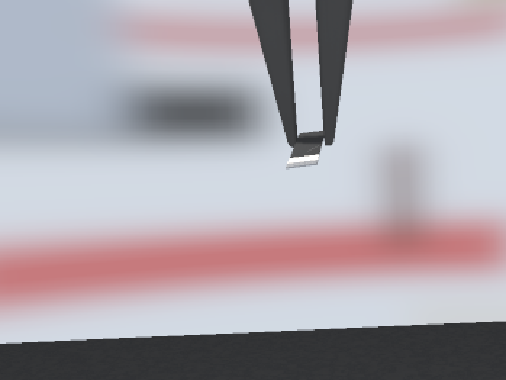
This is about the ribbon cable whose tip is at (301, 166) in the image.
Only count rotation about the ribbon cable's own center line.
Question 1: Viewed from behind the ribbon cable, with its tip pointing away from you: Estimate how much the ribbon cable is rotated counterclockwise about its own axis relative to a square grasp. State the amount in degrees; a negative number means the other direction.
-5
